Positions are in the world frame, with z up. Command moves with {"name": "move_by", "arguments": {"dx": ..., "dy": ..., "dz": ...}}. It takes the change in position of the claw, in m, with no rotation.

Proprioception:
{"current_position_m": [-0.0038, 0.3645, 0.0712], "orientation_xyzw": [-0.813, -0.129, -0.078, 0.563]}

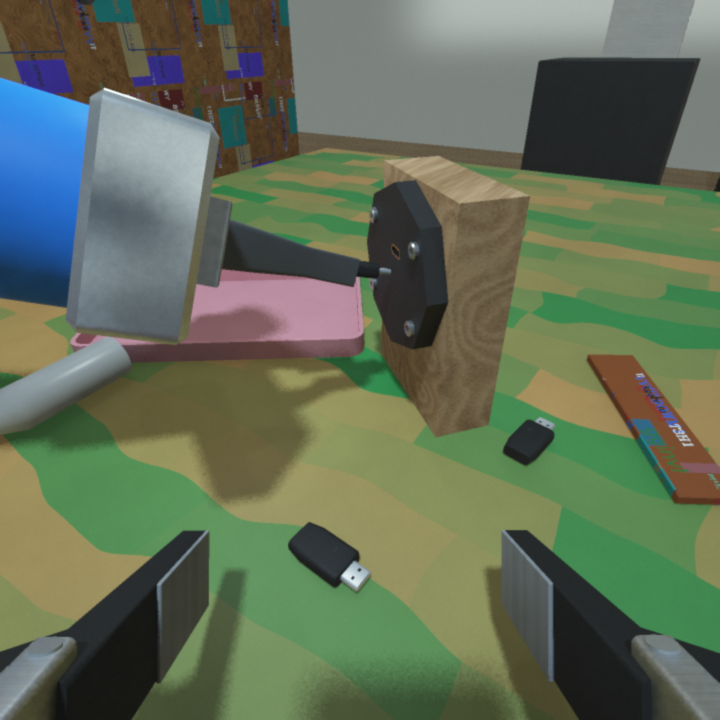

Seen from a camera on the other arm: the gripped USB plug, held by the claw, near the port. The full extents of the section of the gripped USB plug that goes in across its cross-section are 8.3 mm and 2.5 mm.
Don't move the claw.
{"name": "move_by", "arguments": {"dx": 0.0000, "dy": 0.0000, "dz": 0.0000}}
